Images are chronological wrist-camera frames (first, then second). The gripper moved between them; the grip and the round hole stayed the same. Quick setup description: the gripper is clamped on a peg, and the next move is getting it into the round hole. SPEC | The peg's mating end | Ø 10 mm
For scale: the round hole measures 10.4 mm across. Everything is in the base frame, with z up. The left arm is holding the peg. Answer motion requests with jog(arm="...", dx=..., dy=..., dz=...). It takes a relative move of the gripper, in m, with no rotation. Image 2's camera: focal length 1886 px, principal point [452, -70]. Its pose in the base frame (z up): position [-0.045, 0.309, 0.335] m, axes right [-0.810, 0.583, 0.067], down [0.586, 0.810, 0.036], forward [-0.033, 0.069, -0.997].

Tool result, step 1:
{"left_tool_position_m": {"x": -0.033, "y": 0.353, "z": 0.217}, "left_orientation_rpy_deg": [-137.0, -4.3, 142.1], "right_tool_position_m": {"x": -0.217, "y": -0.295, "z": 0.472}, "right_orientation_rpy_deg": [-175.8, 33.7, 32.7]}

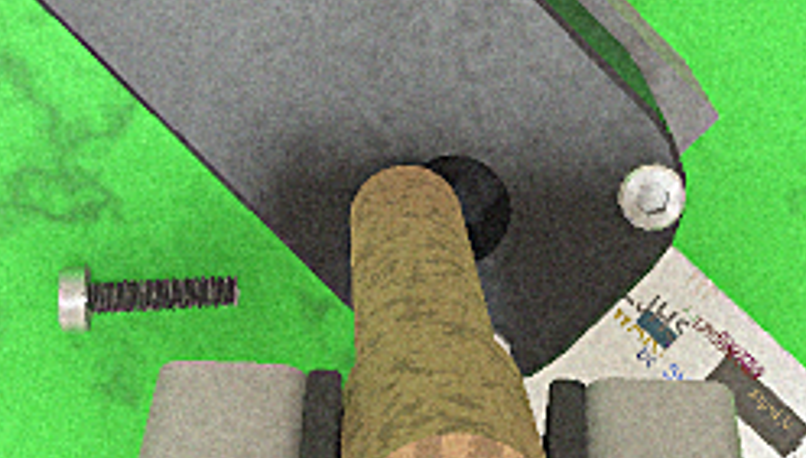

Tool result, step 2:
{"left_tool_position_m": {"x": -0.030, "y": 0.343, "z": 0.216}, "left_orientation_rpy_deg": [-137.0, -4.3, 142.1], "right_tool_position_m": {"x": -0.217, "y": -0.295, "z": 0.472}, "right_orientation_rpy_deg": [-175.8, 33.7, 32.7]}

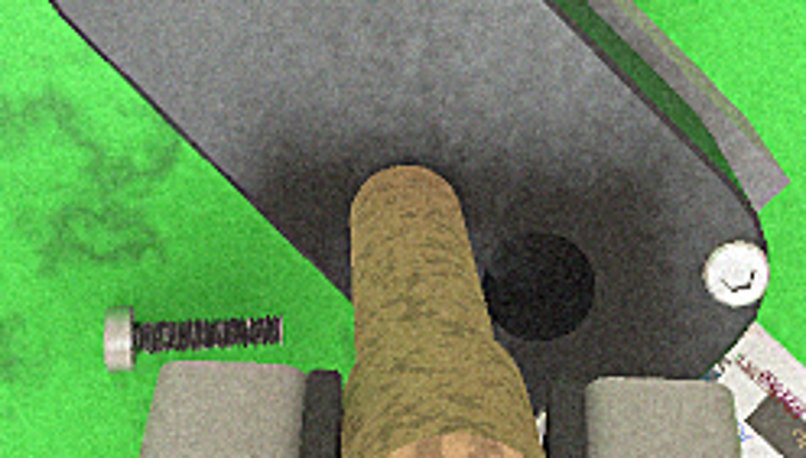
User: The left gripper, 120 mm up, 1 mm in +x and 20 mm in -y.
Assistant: jog(arm="left", dx=0.001, dy=-0.020, dz=0.120)
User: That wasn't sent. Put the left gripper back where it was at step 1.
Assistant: jog(arm="left", dx=-0.003, dy=0.010, dz=0.001)
